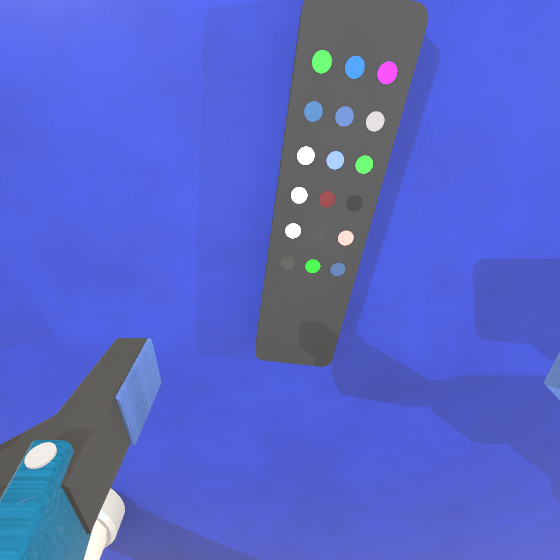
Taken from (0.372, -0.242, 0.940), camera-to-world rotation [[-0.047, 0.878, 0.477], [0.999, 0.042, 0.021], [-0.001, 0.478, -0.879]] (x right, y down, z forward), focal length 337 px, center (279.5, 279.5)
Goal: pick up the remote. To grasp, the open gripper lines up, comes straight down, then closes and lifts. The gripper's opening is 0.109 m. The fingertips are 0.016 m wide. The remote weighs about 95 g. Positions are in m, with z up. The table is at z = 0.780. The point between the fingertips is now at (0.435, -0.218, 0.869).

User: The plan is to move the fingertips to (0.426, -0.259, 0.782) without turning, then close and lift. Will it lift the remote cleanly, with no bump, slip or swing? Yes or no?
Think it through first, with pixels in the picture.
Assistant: Open fingertips: (127, 220) and (351, 220)
Their height above the table: 0.002 m
Way in: a finger hits the remote at (358, 247).
Answer: No

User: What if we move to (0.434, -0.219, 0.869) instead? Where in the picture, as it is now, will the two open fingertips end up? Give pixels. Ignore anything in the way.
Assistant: (155, 358) and (553, 358)

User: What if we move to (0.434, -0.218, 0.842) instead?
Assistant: (182, 306) and (498, 306)
